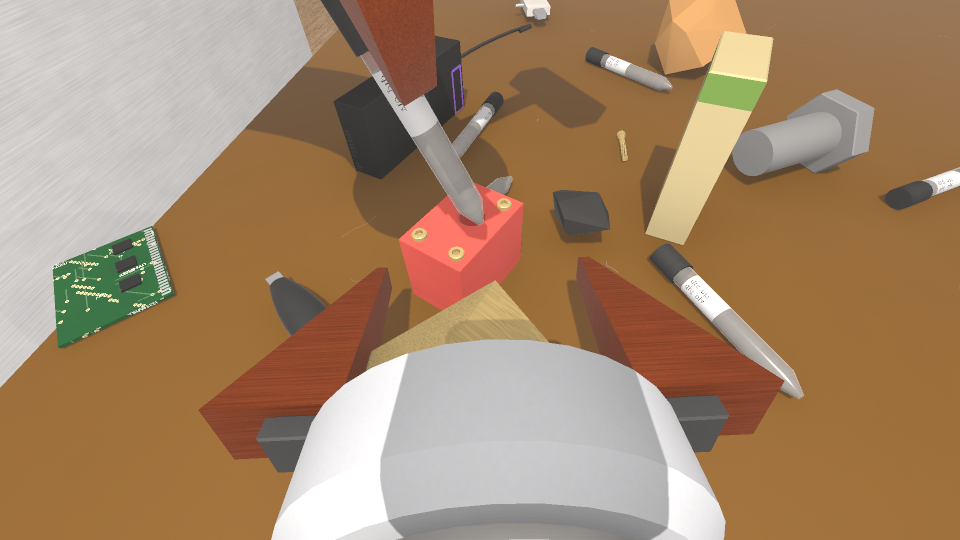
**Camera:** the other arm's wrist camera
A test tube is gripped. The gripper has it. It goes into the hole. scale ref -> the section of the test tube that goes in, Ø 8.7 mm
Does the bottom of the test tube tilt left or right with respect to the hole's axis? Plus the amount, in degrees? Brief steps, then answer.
Bottom at (480, 222)
30 mm back along its center line: (433, 143)
If it were straight, that would be at (476, 141)
The difference has a component of 44.3 px left
At about 3.65 px/mm, that's 44.3 / 3.65 = 12.1 mm
Its tail end leans asin(12.1 / 30) = 24° that way, so its bottom points right
So: Right, 24°

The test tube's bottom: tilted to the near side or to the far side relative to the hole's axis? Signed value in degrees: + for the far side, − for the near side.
-10

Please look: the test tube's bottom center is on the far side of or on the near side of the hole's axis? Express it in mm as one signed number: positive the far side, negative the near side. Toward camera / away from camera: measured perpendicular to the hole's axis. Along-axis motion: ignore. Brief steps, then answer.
Bottom at (480, 222), hole at (471, 215)
Gap along the axis ≈ 14.4 mm
Pushed straight in, it lands at (482, 252)
Its miss has a component of 38.1 px to the near side
Scale that way ≈ 1.93 px/mm
Offset = 38.1 / 1.93 = 19.7 mm
So: -19.7

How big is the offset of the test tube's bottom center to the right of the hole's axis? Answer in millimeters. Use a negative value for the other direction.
3.0
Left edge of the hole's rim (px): (458, 216)
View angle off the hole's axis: 47°
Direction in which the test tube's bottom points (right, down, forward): [0.44, 0.67, 0.59]
